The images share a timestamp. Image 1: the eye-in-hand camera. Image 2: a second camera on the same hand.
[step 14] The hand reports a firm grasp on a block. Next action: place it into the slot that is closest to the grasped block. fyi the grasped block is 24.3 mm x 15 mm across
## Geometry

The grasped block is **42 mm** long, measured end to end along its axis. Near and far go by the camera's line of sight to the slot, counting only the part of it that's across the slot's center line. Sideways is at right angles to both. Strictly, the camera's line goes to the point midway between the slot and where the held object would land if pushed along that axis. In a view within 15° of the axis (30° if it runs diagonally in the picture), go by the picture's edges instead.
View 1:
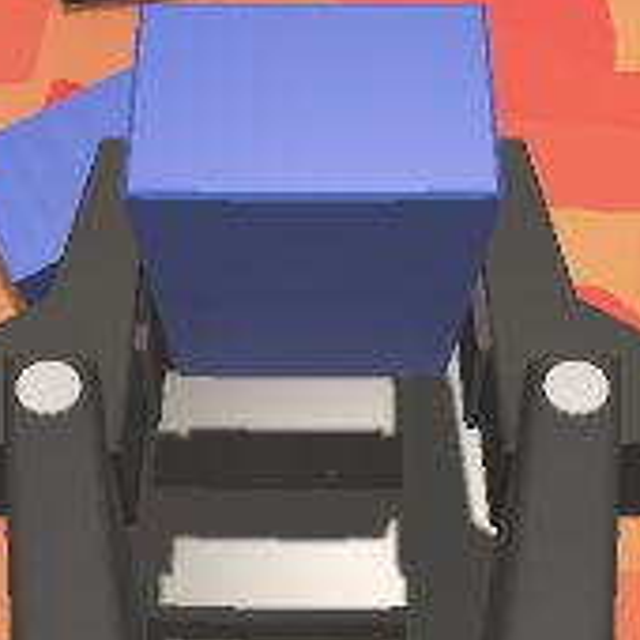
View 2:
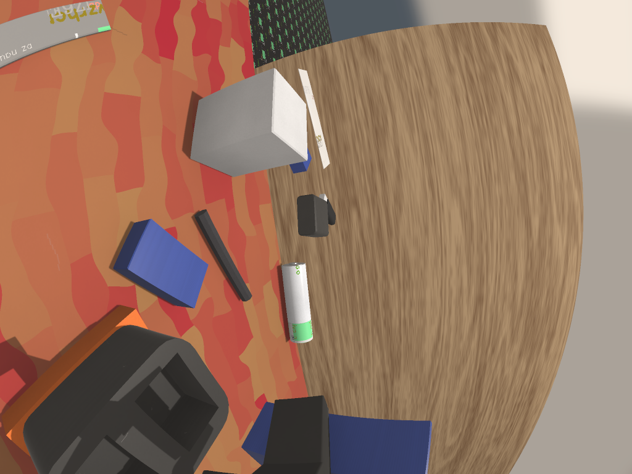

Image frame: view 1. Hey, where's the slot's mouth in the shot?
[274, 397]

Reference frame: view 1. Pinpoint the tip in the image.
[312, 305]

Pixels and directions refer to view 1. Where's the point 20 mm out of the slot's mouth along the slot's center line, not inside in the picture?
[269, 348]

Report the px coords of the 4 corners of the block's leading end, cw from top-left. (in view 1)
[190, 236], [434, 236], [440, 373], [184, 373]

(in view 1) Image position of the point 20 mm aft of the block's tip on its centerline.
[312, 224]

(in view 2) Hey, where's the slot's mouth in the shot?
[182, 406]

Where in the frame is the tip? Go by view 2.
[269, 442]

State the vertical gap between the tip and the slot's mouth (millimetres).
32.8

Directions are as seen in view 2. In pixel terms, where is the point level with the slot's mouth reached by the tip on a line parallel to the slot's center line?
[189, 412]

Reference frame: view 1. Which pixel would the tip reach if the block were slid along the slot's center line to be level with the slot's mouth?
[312, 395]

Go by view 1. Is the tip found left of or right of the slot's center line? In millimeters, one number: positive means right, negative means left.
4.4

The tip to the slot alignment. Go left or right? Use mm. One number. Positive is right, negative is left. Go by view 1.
-4.4

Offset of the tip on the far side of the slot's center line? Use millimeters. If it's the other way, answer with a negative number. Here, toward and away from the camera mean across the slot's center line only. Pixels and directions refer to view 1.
0.1

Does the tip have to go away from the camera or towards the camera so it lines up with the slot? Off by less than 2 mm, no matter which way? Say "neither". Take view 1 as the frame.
neither

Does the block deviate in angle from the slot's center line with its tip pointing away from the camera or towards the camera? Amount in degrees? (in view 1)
0°

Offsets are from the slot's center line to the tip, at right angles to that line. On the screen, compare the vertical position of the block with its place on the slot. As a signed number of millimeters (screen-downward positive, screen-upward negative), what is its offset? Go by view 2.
+1.0 mm

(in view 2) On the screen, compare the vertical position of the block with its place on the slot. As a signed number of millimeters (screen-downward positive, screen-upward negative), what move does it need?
-1.0 mm
